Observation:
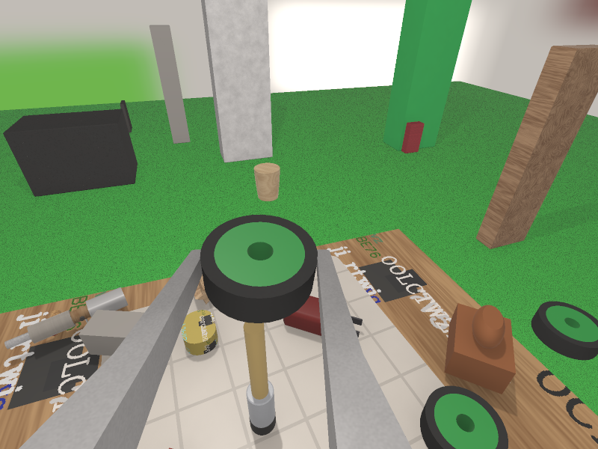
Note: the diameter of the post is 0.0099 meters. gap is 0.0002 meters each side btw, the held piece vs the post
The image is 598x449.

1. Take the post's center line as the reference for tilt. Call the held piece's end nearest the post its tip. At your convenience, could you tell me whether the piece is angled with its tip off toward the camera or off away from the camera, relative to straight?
Away
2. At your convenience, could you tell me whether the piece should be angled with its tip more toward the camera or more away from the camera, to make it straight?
Toward
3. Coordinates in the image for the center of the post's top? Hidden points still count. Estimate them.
(253, 325)
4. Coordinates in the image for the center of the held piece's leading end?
(259, 277)
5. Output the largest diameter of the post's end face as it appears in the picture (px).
21 px
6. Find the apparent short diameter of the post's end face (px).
16 px
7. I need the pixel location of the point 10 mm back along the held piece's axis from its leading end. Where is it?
(260, 261)
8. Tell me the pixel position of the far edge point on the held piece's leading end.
(256, 240)
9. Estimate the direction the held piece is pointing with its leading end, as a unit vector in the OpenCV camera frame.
[-0.09, 0.76, 0.64]
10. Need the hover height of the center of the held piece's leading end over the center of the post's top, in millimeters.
32 mm
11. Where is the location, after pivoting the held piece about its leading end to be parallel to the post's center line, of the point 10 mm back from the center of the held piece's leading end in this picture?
(258, 259)
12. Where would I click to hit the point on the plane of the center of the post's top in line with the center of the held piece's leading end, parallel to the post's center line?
(263, 325)
